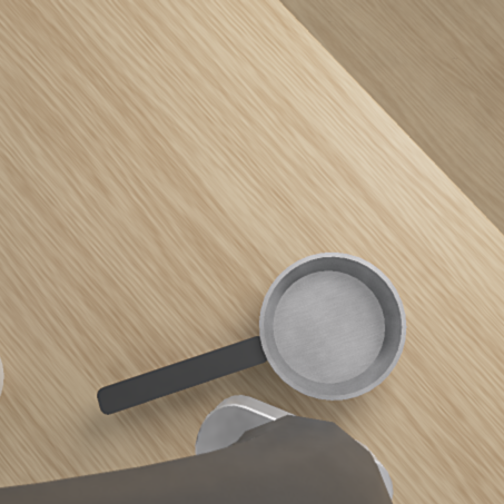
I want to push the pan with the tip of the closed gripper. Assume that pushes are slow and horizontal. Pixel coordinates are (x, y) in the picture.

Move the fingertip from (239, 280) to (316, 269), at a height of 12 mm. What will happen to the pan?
It slides, and turns clockwise by about 30° (seen from above).

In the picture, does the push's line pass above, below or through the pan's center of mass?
Above it

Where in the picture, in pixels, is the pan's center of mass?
(314, 331)

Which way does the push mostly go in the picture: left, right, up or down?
right
